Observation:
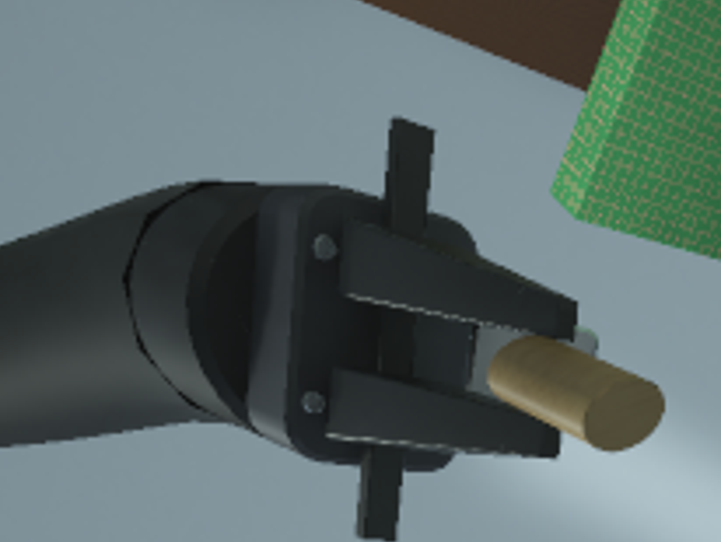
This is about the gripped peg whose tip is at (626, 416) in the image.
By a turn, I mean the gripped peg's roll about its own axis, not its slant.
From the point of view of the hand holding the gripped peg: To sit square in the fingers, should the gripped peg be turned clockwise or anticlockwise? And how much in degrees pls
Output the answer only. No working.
Anticlockwise, 26°
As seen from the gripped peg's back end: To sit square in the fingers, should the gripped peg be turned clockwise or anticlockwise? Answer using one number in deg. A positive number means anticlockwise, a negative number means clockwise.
26
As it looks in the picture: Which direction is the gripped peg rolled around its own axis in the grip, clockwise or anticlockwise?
Anticlockwise
